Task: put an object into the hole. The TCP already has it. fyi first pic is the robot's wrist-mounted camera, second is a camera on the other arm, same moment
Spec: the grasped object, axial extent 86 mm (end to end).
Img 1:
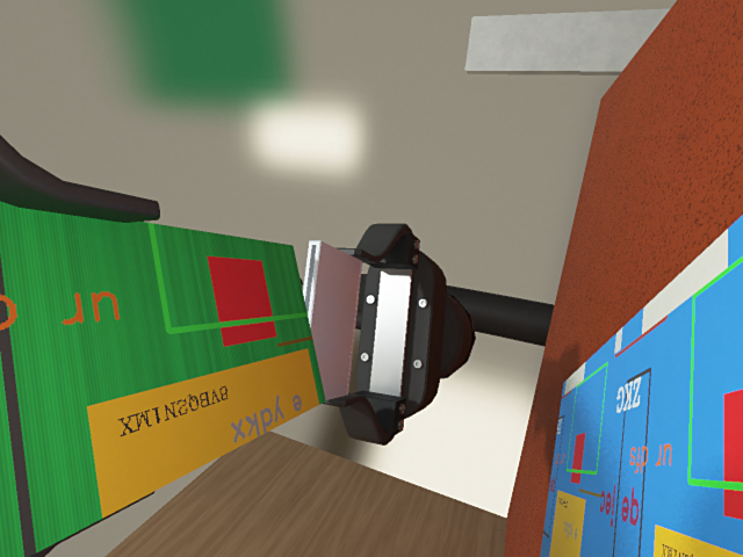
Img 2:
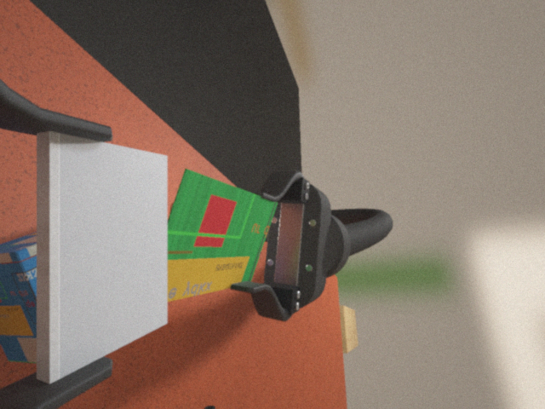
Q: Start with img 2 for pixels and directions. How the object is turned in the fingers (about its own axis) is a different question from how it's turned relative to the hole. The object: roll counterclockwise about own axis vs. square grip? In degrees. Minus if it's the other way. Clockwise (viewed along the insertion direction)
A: 15

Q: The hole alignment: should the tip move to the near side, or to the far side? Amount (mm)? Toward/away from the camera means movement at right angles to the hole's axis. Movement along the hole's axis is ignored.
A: near side, 4 mm

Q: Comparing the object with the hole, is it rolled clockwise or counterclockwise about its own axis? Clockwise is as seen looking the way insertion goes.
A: counterclockwise

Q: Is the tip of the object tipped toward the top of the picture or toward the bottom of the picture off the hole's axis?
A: up

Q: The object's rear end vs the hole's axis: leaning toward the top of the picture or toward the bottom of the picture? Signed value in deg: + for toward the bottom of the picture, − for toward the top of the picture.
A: 8
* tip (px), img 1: [308, 321]
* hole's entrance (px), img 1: [304, 321]
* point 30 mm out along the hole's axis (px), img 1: [248, 315]
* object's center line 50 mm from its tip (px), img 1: [186, 340]
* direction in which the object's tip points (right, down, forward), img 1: [0.41, 0.02, 0.91]
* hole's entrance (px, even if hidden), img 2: [162, 239]
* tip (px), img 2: [162, 237]
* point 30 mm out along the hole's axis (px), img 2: [212, 231]
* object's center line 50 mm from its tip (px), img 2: [233, 241]
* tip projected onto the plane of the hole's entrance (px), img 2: [154, 238]
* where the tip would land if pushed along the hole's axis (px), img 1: [313, 322]

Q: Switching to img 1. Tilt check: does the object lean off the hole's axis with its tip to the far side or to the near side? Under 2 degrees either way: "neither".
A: neither

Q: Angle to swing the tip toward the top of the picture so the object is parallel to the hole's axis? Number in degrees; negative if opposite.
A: -8
